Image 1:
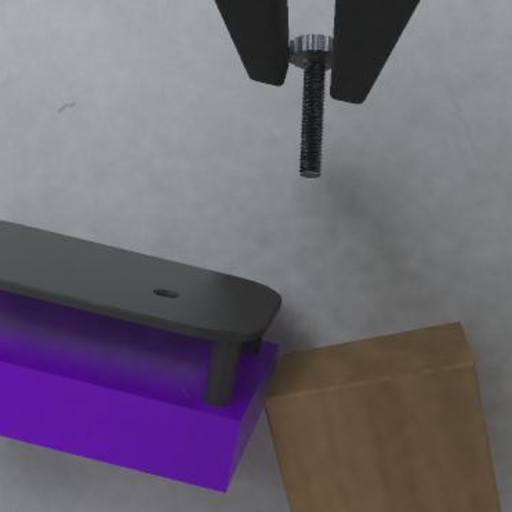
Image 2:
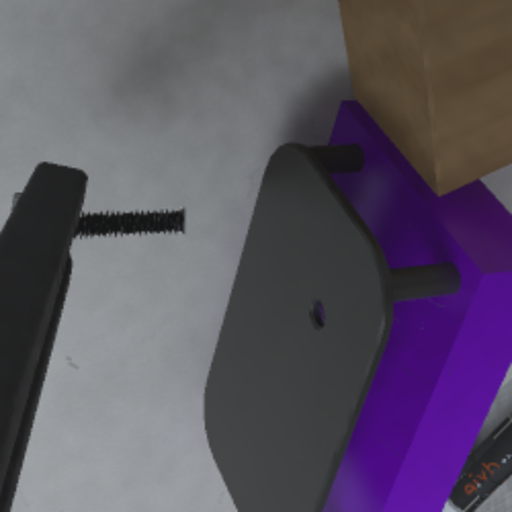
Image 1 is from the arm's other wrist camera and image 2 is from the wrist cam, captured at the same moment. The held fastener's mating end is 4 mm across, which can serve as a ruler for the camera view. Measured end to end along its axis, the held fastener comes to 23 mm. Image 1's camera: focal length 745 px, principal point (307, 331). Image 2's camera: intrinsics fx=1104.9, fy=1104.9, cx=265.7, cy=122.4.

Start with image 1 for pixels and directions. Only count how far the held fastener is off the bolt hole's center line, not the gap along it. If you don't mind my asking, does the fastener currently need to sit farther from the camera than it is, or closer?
farther
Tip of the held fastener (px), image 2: (185, 221)
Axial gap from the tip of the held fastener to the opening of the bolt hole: 27 mm
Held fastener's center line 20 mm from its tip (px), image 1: (315, 63)
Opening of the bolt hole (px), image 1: (166, 293)
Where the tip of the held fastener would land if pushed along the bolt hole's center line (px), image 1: (278, 320)
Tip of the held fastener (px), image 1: (310, 175)
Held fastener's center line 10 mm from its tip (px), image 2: (113, 223)
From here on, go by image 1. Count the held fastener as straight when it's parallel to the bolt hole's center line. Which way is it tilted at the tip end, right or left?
right
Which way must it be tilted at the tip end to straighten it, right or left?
left
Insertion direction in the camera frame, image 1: [-0.22, 0.94, 0.28]
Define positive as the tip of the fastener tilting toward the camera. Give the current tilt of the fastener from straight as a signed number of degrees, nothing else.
19
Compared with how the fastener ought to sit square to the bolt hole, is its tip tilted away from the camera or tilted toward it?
Toward it
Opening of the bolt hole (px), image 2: (317, 314)
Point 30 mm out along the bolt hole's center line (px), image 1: (194, 132)
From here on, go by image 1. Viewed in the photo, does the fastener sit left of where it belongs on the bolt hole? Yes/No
No
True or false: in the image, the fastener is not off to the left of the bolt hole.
True
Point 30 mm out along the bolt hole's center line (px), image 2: (141, 337)
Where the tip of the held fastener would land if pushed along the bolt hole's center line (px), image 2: (351, 207)
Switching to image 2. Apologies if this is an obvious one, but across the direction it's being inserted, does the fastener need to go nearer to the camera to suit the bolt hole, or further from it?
further
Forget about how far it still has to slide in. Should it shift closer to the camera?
No
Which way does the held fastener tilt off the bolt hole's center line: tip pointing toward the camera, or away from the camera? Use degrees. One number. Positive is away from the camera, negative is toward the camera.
-21
